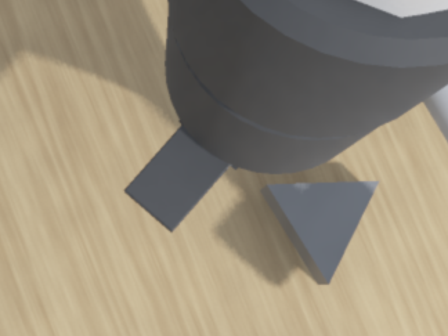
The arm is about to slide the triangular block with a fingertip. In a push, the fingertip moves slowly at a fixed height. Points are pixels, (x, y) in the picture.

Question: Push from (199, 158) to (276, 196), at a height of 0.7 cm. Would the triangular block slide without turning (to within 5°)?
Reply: Yes
